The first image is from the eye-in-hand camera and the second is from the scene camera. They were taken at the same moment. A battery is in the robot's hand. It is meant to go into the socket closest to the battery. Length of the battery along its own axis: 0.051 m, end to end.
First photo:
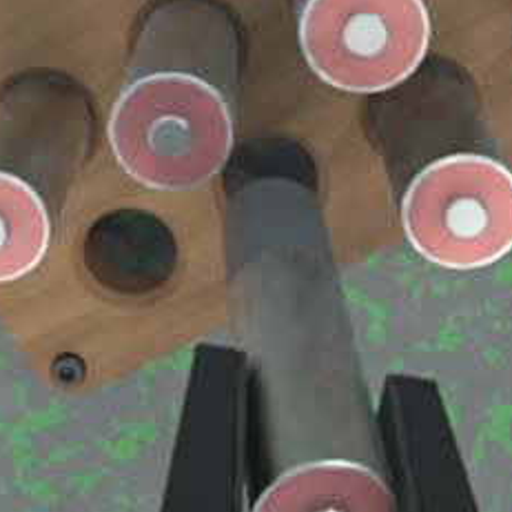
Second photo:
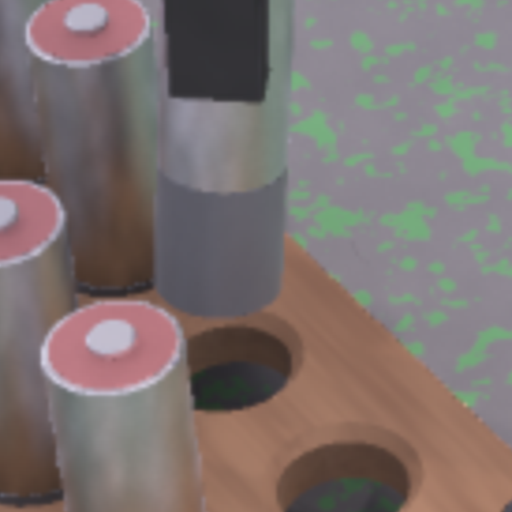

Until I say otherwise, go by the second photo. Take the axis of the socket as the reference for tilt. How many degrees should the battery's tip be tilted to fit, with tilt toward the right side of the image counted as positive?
7°

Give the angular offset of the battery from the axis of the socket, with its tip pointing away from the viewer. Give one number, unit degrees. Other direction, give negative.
-4

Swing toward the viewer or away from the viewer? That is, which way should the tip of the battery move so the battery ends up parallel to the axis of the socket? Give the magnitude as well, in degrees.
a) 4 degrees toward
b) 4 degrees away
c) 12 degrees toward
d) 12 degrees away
b
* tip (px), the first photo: (271, 221)
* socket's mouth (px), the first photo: (270, 185)
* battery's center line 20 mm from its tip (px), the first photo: (288, 315)
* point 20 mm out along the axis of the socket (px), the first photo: (273, 251)
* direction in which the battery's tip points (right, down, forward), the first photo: [-0.05, -0.38, 0.92]
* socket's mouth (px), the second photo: (226, 358)
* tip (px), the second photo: (218, 283)
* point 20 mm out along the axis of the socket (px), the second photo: (210, 223)
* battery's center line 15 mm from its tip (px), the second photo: (222, 172)
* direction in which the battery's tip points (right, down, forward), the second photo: [-0.11, 0.85, 0.51]
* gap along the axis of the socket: 11.2 mm
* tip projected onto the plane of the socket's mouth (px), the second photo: (227, 358)
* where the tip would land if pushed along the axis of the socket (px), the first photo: (270, 186)
